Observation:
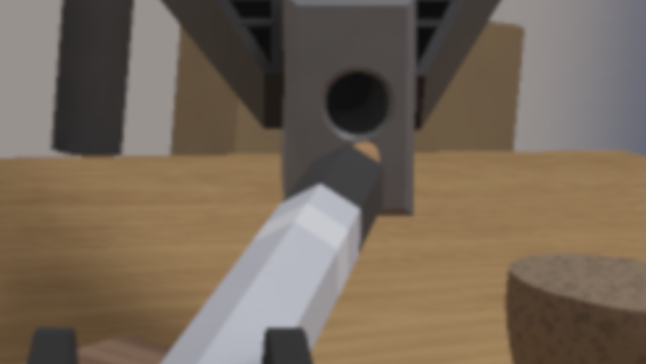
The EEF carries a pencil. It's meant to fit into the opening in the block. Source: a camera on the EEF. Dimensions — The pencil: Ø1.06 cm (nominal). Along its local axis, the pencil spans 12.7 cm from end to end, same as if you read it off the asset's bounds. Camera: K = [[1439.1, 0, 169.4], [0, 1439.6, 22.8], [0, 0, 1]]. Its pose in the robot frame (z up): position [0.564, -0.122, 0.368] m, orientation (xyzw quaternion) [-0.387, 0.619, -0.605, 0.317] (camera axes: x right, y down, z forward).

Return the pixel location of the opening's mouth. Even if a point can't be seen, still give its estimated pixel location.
(357, 103)
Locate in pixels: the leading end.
(372, 143)
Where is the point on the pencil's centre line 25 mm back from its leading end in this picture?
(344, 188)
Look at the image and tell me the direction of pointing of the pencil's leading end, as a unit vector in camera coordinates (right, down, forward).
[0.27, -0.15, 0.95]
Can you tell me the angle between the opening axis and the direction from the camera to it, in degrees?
7
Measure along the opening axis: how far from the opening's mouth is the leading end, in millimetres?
Hard to tell from nearly end-on: about 60 to 88 mm. A look from the side would settle it.
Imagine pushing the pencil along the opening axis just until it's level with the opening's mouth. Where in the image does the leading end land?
(343, 97)
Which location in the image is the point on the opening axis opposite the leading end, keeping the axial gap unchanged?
(391, 152)
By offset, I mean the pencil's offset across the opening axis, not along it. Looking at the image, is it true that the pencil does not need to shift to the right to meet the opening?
No
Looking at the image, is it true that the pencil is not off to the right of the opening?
Yes
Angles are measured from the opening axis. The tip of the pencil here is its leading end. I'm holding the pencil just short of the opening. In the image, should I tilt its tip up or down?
Down
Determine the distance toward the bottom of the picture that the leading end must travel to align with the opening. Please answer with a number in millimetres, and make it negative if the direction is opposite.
1
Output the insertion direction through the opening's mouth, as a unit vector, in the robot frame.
[0.84, -0.55, -0.01]
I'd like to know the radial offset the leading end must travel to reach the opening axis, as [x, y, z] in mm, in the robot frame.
[-1.5, -2.3, -1.0]
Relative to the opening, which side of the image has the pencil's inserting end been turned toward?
Right
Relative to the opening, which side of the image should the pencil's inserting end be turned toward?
Left
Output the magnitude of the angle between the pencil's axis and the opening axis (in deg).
14
